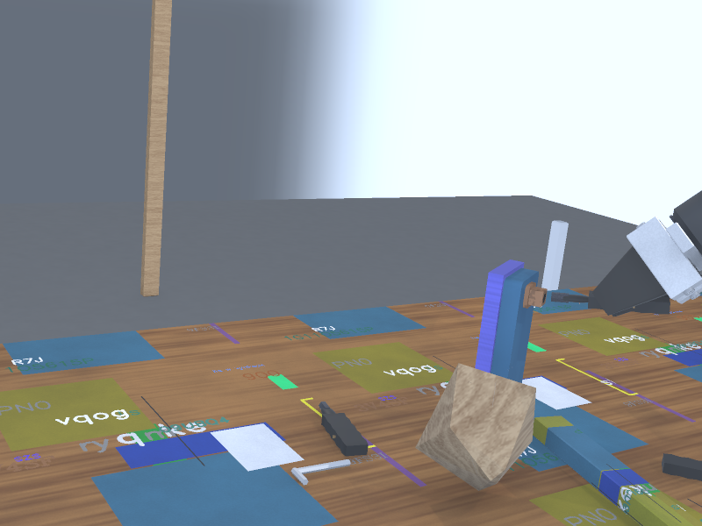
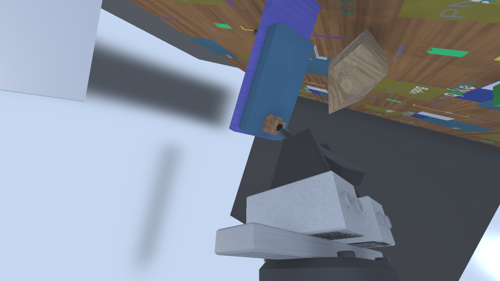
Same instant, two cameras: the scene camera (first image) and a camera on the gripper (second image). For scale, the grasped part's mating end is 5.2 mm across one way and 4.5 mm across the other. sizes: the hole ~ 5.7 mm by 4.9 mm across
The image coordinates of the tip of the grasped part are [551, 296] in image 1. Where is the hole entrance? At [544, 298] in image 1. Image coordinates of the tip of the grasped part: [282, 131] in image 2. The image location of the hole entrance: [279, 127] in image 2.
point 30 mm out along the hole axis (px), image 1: [601, 310]
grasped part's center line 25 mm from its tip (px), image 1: [600, 300]
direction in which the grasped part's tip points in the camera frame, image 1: [-0.96, -0.07, 0.28]
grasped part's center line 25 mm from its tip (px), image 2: [303, 145]
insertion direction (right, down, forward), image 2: [-0.50, -0.29, 0.82]
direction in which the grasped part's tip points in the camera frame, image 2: [-0.31, -0.34, 0.88]
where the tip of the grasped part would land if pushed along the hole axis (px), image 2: [278, 129]
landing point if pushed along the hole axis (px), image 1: [544, 295]
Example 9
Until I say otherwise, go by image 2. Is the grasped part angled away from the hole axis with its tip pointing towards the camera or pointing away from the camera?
away
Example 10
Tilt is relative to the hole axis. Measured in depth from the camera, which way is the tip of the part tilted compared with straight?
Away from the camera
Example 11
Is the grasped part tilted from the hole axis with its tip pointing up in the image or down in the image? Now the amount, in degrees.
6 deg up
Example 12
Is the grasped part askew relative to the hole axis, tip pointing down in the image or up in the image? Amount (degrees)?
6 deg up
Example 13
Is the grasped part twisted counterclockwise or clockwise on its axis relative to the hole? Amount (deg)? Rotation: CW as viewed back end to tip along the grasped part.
Unclear from this view: somewhere between 22 deg clockwise and 17 deg counterclockwise. A closer look or another angle would help.
